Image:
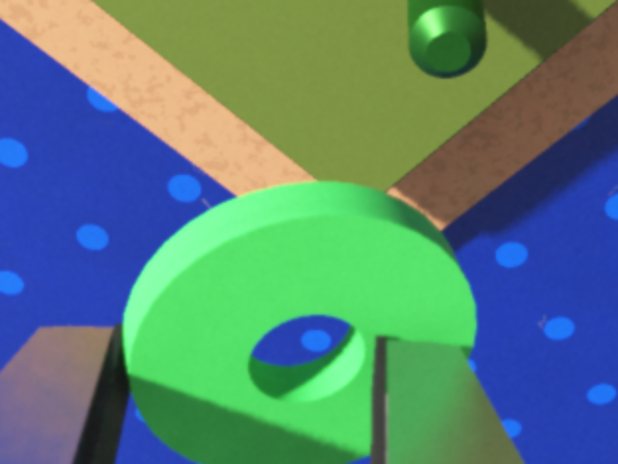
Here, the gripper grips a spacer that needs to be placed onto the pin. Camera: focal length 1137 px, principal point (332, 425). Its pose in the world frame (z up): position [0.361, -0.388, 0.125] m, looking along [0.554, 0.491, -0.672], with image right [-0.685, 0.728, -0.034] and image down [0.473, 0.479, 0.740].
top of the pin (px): (448, 52)
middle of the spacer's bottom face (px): (295, 323)
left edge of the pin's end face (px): (426, 52)
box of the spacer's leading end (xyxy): [123, 179, 459, 440]
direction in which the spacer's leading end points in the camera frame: [-0.22, -0.72, 0.66]
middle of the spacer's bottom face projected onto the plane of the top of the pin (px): (312, 114)
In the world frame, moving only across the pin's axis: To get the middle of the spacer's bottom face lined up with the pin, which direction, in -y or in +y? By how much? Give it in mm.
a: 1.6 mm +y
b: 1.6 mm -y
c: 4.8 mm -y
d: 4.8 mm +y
d
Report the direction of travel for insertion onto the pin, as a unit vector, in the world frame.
[0.00, 0.00, -1.00]
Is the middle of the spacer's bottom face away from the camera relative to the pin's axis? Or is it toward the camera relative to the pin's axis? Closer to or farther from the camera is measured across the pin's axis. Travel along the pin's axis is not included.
away
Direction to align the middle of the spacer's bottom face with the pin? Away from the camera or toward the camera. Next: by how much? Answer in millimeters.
toward, 6.9 mm
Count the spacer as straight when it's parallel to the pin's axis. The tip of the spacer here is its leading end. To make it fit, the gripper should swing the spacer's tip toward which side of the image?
Right
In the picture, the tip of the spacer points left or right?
left
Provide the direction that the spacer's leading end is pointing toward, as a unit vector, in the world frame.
[0.18, -0.18, -0.97]
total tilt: 15 degrees
